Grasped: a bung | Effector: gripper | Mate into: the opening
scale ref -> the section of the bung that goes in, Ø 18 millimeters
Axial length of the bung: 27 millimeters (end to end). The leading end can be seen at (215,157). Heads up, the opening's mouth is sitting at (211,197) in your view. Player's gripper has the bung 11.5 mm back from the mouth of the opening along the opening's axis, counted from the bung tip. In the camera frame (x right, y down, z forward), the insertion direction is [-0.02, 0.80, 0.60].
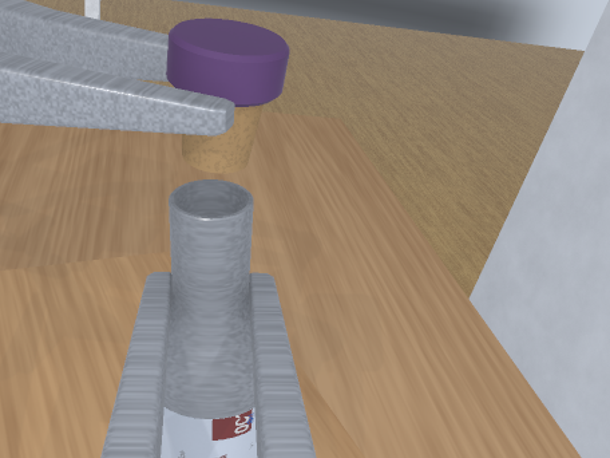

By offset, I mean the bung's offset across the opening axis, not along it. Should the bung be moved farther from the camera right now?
Yes
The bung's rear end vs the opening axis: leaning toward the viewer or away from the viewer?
toward
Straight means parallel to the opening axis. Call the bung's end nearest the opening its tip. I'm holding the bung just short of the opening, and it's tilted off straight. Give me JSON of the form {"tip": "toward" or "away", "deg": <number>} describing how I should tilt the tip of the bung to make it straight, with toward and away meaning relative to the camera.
{"tip": "toward", "deg": 2}
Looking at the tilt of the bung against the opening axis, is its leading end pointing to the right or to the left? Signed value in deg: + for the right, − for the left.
-6
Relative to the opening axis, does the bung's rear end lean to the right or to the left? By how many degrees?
right, 6°
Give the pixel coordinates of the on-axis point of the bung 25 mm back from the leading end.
(228,47)
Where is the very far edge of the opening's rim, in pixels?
(211,180)
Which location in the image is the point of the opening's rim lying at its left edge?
(173,197)
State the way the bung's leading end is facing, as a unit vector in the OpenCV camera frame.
[-0.13, 0.77, 0.63]
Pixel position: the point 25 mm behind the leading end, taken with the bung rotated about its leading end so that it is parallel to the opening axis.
(216,45)
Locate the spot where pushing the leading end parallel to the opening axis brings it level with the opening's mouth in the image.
(214,201)
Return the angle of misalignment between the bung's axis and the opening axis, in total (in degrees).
6°
